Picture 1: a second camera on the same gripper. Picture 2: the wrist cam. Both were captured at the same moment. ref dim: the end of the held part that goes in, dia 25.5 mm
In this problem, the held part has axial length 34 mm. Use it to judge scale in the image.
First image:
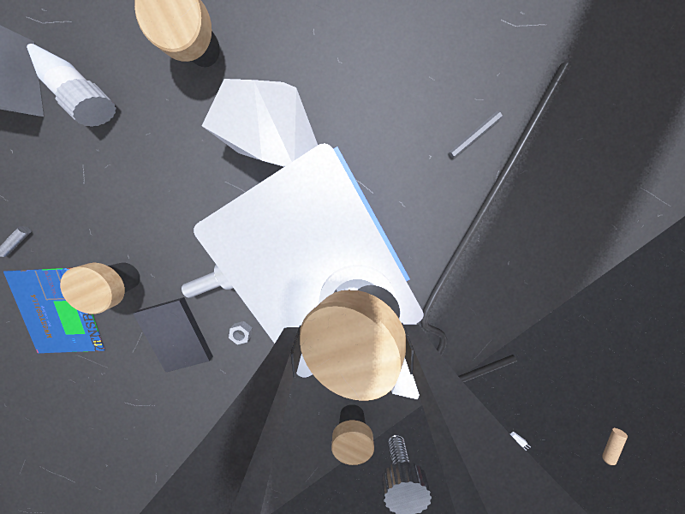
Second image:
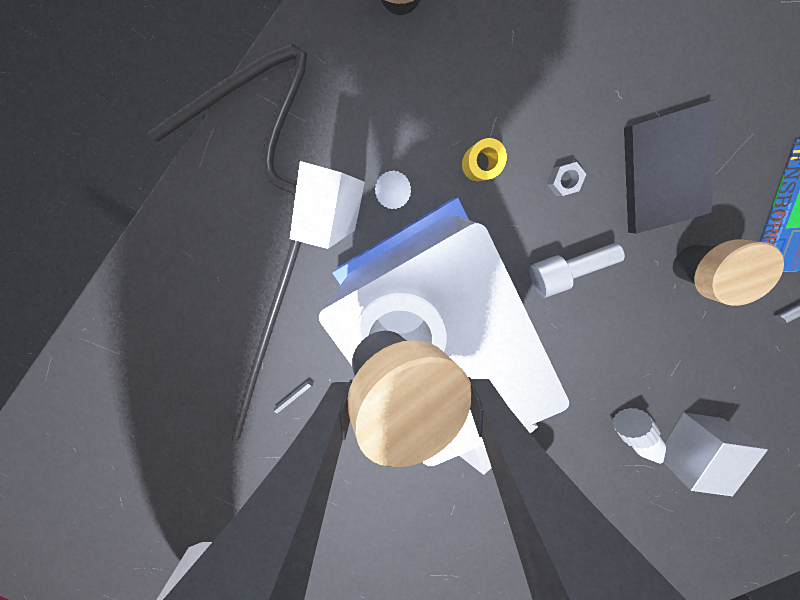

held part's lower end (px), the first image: (374, 309)
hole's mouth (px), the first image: (357, 304)
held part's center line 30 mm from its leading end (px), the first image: (349, 347)
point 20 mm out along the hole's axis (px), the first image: (359, 325)
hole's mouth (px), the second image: (400, 340)
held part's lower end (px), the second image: (381, 358)
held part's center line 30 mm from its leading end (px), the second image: (413, 407)
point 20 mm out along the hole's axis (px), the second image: (399, 366)
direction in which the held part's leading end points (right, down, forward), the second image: [-0.37, -0.30, 0.88]
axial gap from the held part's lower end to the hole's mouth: 10.1 mm
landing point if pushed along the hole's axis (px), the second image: (383, 345)
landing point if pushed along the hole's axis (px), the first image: (372, 299)

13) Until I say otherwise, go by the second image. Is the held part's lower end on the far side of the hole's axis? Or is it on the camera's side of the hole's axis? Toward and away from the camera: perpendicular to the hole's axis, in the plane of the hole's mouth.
far side

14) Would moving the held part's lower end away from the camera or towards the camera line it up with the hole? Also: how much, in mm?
towards, 3.2 mm

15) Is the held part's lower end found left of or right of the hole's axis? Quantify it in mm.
left, 6.9 mm

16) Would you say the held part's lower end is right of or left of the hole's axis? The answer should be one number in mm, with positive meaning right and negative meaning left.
-6.9

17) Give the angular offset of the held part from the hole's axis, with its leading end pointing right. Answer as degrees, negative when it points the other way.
-22

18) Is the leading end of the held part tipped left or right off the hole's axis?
left

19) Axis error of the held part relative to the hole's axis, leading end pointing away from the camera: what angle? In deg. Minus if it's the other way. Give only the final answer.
3

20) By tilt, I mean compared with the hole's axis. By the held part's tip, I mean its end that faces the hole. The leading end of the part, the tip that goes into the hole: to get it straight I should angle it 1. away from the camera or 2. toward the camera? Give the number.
2
